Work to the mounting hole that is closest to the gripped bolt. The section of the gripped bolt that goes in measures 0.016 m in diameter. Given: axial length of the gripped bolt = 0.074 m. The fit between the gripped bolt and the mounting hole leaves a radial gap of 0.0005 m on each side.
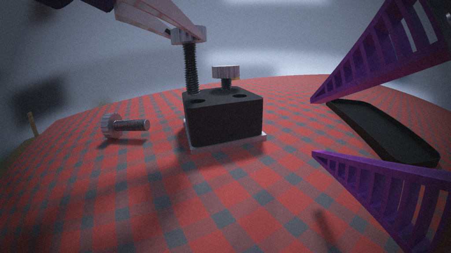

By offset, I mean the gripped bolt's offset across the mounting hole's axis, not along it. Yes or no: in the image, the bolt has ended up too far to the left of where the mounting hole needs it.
Yes
